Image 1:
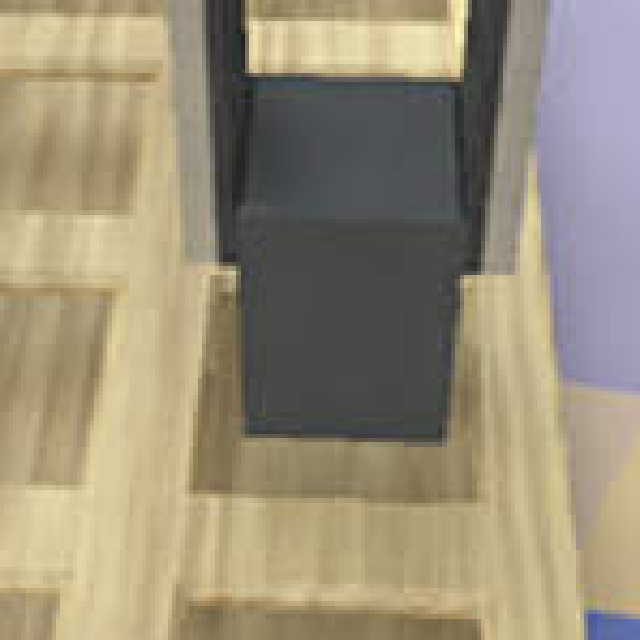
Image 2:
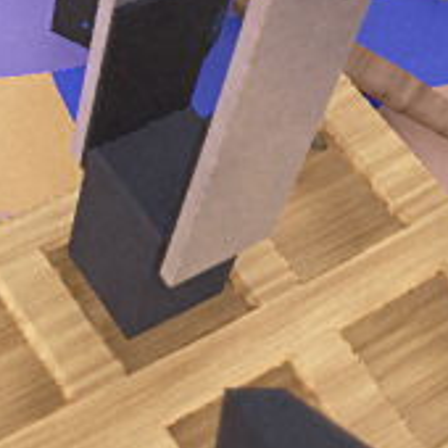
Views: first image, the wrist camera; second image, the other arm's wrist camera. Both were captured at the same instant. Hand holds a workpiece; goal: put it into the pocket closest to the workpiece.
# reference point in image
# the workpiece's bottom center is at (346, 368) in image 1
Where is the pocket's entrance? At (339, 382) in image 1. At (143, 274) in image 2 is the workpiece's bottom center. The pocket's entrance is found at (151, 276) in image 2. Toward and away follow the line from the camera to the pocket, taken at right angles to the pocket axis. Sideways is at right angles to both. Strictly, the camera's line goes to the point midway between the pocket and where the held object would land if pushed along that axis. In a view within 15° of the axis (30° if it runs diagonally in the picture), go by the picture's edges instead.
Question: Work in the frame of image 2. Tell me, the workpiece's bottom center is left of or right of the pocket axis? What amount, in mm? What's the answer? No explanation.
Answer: 1.4 mm left
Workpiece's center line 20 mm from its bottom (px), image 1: (350, 231)
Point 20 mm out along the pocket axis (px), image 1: (342, 247)
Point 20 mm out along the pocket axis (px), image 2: (172, 213)
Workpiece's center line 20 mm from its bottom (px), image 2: (163, 211)
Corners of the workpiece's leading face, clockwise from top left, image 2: (71, 256), (157, 215), (214, 293), (128, 337)
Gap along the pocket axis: 0.7 mm
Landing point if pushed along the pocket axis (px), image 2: (142, 276)
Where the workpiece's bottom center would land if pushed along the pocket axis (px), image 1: (346, 373)
